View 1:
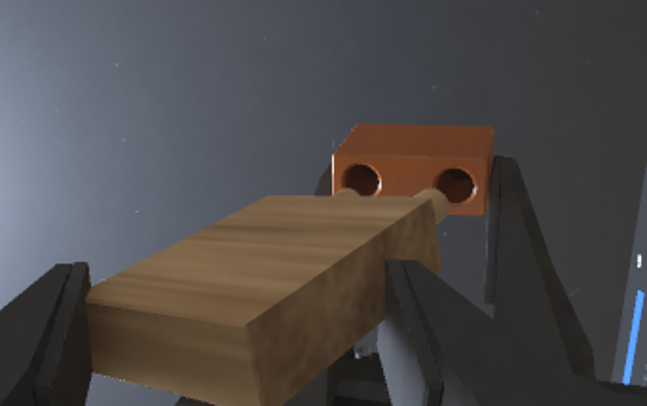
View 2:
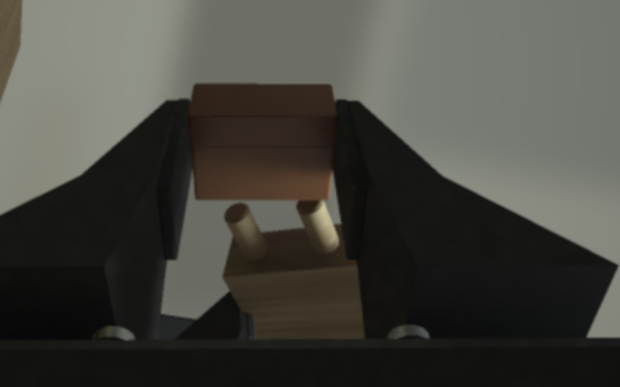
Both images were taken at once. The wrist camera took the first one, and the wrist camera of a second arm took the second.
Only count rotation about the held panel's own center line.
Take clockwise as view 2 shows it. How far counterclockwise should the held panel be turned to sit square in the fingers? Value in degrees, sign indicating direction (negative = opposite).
14

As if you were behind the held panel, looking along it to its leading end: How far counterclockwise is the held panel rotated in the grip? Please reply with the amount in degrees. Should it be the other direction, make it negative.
14

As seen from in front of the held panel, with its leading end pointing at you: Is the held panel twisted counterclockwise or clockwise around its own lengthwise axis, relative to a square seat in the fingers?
clockwise
